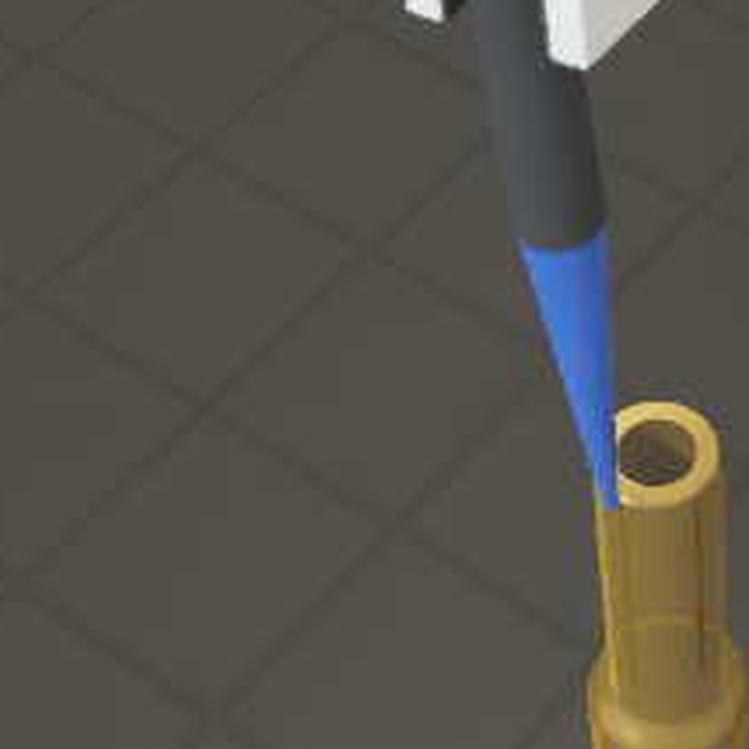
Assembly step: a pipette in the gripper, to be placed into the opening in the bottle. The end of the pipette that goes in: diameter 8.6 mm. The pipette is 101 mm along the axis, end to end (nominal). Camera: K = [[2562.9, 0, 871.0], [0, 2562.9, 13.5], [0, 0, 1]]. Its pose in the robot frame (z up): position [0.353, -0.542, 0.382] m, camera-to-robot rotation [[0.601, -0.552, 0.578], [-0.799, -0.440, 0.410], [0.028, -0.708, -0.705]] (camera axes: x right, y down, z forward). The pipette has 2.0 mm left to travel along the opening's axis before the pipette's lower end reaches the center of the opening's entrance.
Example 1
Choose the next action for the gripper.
Swing the pipette's upper end 3.6 degrees right and 2.2 degrees closer to the camera, pivoting on its bottom. Move the pipette 5.3 mm right and 7.7 mm farther from the camera. Then guide it straight in.
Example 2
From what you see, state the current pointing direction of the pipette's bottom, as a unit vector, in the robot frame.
[0.02, -0.07, -1.00]
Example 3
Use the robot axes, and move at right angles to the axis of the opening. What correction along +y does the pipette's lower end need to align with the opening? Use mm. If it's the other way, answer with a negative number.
1.4
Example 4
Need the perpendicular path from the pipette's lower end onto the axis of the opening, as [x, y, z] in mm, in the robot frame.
[9.2, 1.4, 0.0]
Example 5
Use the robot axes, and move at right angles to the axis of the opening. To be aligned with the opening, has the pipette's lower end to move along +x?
yes
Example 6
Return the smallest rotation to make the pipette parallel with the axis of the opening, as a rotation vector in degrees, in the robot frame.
[4, 1, 0]
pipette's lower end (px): [611, 503]
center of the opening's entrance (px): [656, 452]
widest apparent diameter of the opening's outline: 83 px
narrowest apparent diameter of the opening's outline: 67 px
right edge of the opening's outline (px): [697, 448]
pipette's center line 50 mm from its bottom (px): [555, 191]
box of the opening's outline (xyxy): [615, 418, 697, 486]
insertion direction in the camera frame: [-0.03, 0.71, 0.71]
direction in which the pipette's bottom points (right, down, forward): [0.04, 0.73, 0.68]
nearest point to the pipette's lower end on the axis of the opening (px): [655, 441]
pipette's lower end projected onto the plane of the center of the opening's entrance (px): [611, 513]
